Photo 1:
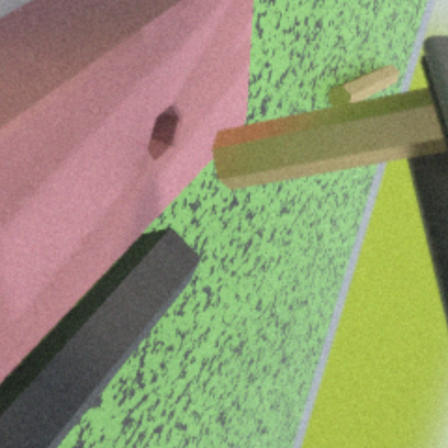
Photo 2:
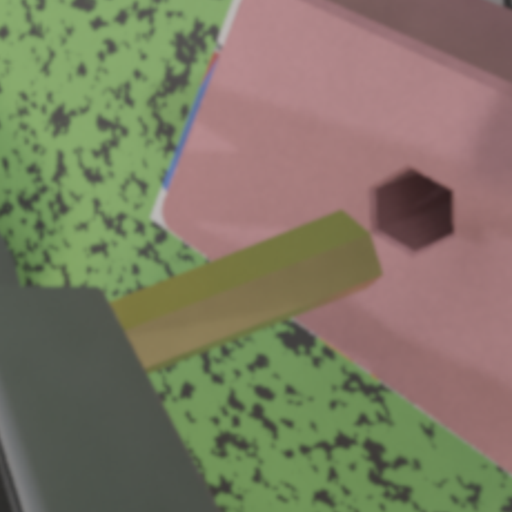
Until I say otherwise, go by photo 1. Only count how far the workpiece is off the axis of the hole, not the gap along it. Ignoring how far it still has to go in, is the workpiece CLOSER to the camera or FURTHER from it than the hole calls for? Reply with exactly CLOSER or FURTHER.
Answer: CLOSER

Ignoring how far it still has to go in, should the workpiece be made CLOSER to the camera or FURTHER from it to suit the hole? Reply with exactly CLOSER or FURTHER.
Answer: FURTHER

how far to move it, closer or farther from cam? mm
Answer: farther, 1.7 mm

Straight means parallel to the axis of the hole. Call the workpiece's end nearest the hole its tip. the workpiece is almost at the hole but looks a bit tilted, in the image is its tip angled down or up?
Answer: its tip is angled down.

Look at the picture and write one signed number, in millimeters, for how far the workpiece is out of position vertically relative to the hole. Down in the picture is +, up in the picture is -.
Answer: +0.8 mm

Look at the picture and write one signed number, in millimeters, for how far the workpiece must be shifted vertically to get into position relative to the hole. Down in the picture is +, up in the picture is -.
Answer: -0.8 mm

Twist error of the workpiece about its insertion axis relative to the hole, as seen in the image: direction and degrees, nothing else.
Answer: counterclockwise 6°
